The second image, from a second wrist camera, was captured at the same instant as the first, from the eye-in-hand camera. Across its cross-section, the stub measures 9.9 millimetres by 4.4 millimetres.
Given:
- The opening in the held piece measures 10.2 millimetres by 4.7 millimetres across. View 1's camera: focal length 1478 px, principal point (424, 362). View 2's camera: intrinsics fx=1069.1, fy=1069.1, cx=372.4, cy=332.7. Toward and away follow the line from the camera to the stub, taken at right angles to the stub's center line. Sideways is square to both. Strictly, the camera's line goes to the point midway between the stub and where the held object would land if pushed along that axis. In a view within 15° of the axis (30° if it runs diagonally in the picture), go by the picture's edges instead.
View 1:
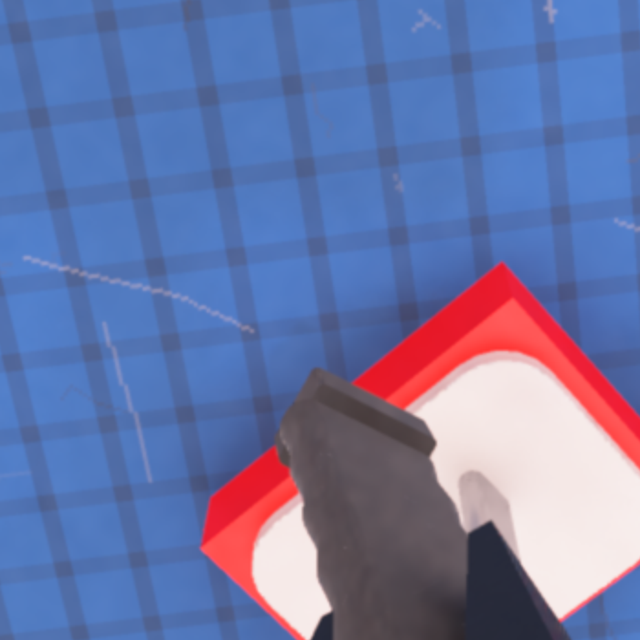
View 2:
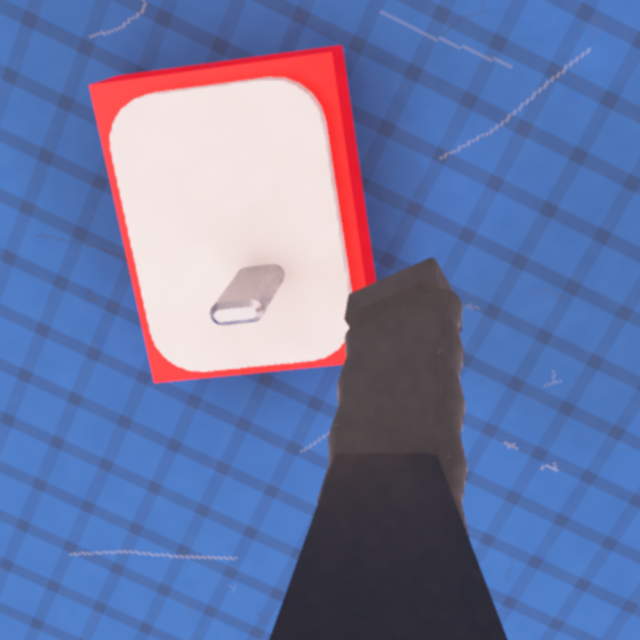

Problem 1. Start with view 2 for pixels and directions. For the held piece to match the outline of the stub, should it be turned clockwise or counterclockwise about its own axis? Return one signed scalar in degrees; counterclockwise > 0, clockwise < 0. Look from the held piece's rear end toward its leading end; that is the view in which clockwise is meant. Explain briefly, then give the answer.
Across its leading end, its midline runs from (361, 320) to (448, 282)
Matched to the stub, that would run from (356, 306) to (453, 296)
So it's rolled about 19° counterclockwise
=> -19

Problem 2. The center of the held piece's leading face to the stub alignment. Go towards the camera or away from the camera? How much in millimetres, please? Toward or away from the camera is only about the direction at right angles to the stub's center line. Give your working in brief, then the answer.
View 2: leading end at (404, 301), stub at (235, 314)
View 1: leading end at (350, 431), stub at (498, 578)
Let g be the gap along the axis, d the offset away from view 2's camera, and s the offset to the right in view 2
s ≈ 26.3 mm
In view 2 it looks -17.9 mm out along the axis: 0.38 g + 0.91 d - 0.17 s = -17.9
In view 1 it looks -21.5 mm out along the axis: 0.52 g + 0.01 d - 0.86 s = -21.5
Solving: g = 2.5 mm, d = -15.8 mm
=> Away, 15.8 mm

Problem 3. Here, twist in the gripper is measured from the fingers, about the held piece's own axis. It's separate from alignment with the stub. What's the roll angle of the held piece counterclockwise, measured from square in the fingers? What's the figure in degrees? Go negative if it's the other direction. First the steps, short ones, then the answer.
Across its leading end, its midline runs from (361, 320) to (448, 282)
Square in the fingers, that would run from (355, 300) to (453, 302)
So it's rolled about 27° counterclockwise
=> 27

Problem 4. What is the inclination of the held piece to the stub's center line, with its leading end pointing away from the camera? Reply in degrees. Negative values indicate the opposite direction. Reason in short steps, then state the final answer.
Leading end at (404, 301)
30 mm back along its center line: (397, 395)
If it were straight, that would be at (392, 364)
The difference has a component of 28.0 px away from the camera
At about 6.3 px/mm, that's 28.0 / 6.3 = 4.4 mm
Its rear end leans asin(4.4 / 30) = 8° that way, so its leading end points towards the camera
=> -8

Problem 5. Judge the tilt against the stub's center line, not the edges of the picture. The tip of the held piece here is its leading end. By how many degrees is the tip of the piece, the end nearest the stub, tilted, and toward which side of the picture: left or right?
5° to the left

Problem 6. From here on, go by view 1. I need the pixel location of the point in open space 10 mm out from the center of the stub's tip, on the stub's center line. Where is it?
(505, 617)

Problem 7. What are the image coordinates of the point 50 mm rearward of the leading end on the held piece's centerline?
(415, 591)

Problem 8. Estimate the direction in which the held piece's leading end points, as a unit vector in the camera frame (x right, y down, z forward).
[-0.17, -0.26, 0.95]

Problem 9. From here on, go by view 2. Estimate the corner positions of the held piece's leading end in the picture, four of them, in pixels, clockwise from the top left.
(346, 294), (434, 255), (463, 308), (376, 345)

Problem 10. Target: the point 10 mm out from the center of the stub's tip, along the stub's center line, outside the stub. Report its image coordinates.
(222, 333)

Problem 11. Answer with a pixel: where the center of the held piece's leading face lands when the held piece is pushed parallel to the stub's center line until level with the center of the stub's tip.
(405, 297)

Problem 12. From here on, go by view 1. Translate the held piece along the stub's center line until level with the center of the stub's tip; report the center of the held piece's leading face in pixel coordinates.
(350, 424)

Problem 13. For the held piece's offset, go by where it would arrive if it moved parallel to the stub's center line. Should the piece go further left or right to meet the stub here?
right
